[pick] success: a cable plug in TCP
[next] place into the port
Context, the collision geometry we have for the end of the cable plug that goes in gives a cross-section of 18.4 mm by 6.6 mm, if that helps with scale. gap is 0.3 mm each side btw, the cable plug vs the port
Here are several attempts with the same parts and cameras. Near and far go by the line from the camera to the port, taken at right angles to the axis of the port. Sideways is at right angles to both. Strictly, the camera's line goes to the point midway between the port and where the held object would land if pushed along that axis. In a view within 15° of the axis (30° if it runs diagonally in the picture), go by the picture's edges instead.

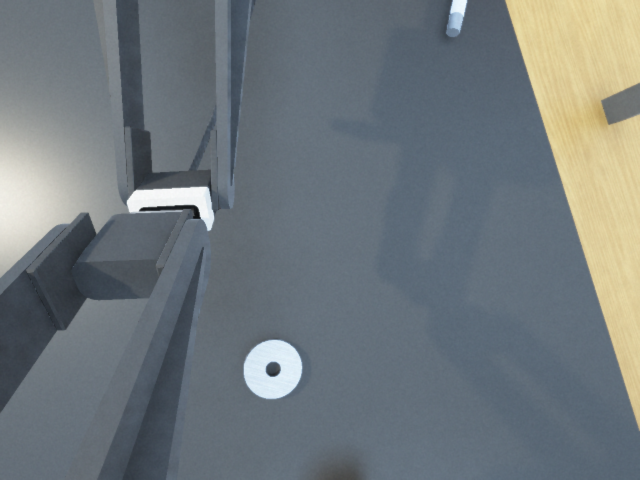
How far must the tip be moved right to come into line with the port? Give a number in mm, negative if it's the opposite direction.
2.1
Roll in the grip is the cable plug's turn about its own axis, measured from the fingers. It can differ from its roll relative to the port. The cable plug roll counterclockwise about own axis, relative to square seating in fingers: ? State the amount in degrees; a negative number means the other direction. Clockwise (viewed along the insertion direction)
0.0
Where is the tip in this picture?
(160, 219)
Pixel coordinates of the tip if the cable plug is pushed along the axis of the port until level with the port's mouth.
(163, 214)

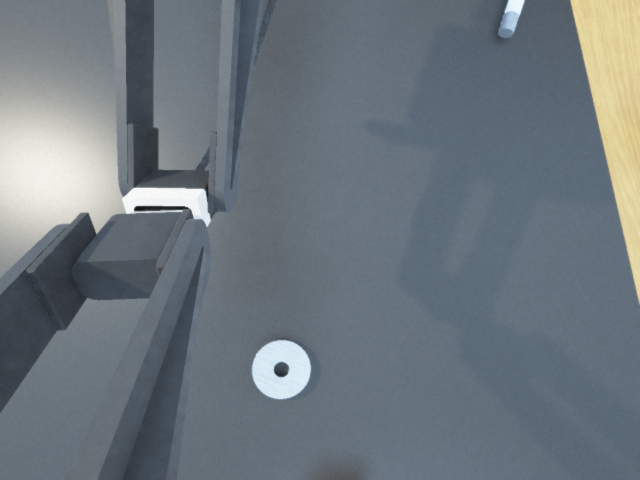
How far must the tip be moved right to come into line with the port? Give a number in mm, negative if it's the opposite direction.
0.2
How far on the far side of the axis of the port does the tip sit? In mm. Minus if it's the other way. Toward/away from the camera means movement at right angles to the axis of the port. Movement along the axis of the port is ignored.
-0.2
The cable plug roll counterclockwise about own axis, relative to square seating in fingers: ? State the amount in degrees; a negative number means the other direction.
0.0
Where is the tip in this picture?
(160, 219)
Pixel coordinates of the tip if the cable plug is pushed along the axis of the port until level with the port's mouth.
(163, 215)

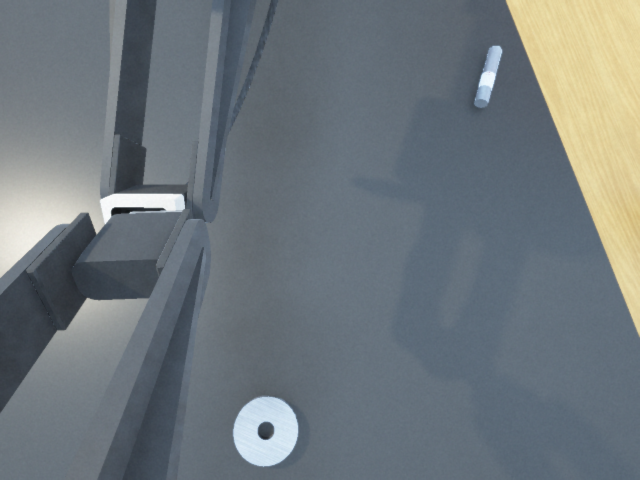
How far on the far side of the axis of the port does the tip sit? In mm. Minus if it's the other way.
-6.8
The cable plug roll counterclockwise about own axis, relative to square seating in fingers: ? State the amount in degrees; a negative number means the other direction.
0.0
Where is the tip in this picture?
(160, 219)
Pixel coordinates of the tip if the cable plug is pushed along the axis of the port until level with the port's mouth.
(163, 217)

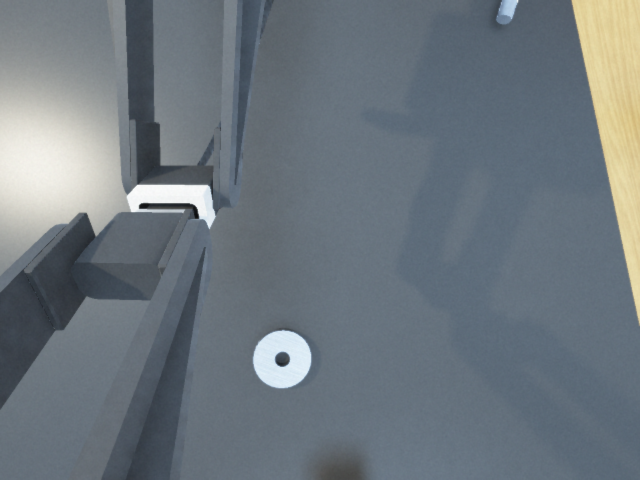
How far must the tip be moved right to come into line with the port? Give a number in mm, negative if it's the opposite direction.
-0.1
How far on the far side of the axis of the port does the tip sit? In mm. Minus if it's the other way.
0.1
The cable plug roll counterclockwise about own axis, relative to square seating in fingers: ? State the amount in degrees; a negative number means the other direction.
0.1
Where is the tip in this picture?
(165, 218)
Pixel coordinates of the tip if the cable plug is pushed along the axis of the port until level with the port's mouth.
(169, 213)

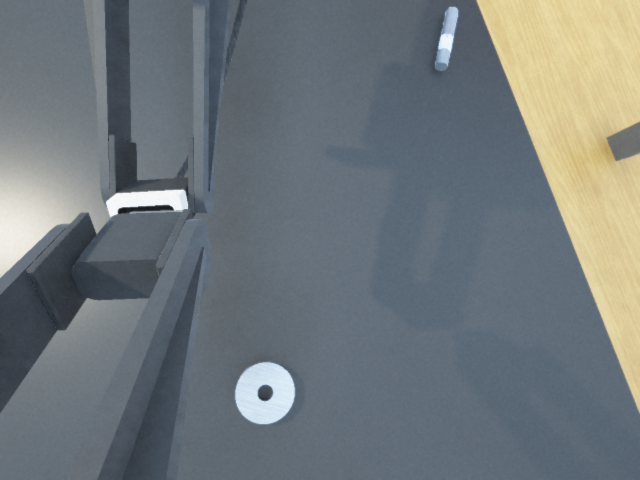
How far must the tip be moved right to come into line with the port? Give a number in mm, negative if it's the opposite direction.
-7.9
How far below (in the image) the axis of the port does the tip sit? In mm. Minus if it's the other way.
-2.6
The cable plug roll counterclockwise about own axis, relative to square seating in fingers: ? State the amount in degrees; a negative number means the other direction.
0.0
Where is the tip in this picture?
(160, 219)
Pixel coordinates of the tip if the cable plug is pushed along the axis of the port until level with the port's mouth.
(169, 208)

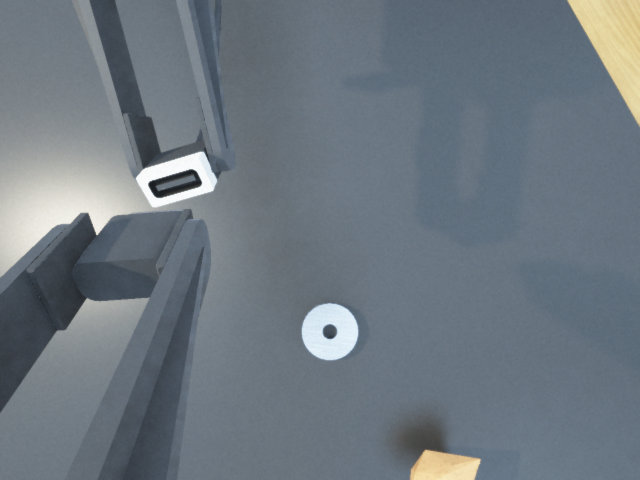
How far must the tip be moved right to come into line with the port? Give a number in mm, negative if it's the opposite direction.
-2.0
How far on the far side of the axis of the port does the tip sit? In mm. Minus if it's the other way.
1.6
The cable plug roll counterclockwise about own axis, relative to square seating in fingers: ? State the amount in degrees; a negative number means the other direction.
2.5
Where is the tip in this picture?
(160, 219)
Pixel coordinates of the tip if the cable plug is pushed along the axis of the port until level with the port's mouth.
(178, 190)
